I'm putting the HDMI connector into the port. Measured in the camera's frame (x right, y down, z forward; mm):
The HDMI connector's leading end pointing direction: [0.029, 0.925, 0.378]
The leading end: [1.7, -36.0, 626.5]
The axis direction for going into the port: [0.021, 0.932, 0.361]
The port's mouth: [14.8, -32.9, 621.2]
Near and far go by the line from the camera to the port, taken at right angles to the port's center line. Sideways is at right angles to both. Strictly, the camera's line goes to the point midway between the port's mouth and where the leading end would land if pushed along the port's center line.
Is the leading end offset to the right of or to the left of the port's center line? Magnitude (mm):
left, 13 mm
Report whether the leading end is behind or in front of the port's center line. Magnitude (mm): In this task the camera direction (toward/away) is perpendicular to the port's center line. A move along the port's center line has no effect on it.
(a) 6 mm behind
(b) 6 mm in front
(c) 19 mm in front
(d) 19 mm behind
a
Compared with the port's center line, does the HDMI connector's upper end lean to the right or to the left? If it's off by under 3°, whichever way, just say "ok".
ok
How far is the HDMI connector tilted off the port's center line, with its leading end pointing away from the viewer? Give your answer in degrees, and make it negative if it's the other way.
1
